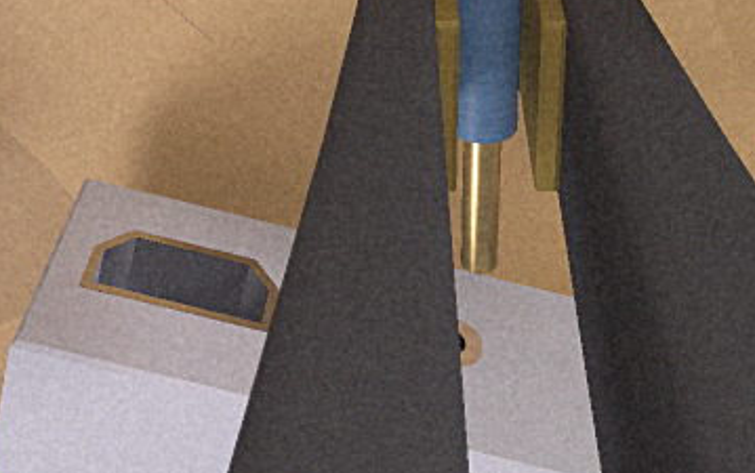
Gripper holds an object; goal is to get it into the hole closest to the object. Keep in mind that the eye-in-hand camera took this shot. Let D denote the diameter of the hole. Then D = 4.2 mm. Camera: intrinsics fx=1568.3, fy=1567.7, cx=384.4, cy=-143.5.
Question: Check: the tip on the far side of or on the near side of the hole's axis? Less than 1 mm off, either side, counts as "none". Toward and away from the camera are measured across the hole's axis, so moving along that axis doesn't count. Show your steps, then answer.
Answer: Tip at [478, 267], hole at [447, 340]
Gap along the axis ≈ 8.4 mm
Pushed straight in, it lands at [460, 325]
Its miss has a component of 18.9 px to the far side
Scale that way ≈ 5.99 px/mm
Offset = 18.9 / 5.99 = 3.2 mm
Final answer: Far side
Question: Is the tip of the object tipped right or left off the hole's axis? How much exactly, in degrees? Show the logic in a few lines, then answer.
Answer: Tip at [478, 267]
30 mm back along its center line: [485, 23]
If it were straight, that would be at [552, 37]
The difference has a component of 67.9 px left
At about 9.88 px/mm, that's 67.9 / 9.88 = 6.9 mm
Its back end leans asin(6.9 / 30) = 13° that way, so its tip points right
Final answer: 13 deg right
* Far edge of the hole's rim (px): [451, 328]
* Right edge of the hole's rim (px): [465, 347]
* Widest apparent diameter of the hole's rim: 39 px
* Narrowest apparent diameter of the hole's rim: 25 px
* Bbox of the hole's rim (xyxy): [428, 327, 466, 354]
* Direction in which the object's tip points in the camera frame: [0.00, 0.93, 0.37]
